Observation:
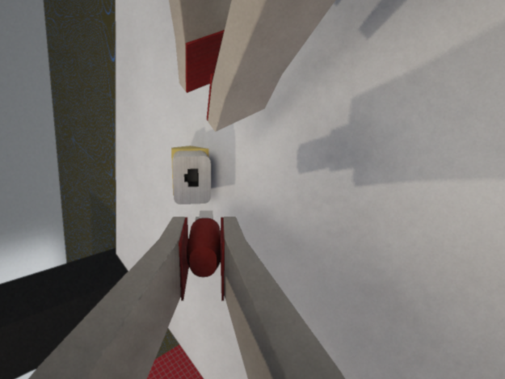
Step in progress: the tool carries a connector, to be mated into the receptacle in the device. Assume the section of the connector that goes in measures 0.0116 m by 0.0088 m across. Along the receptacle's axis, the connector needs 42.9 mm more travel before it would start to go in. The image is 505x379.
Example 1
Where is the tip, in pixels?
(206, 221)
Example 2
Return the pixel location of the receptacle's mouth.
(193, 177)
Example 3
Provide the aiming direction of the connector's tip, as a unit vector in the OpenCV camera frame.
[0.00, -0.27, 0.96]
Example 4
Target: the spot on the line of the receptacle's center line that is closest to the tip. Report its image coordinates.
(196, 197)
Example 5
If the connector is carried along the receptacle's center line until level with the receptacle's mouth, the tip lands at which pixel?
(200, 196)
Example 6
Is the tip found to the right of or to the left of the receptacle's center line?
right
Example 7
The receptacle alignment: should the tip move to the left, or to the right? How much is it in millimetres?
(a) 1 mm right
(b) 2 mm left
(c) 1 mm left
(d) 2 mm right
b
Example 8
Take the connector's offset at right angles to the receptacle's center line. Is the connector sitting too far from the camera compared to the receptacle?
Yes
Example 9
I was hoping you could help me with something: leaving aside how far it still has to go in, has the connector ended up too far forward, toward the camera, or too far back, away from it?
back
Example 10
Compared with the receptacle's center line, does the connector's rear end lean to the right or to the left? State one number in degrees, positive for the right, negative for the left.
-7
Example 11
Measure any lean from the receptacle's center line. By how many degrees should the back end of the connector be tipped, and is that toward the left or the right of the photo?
7°, toward the right.
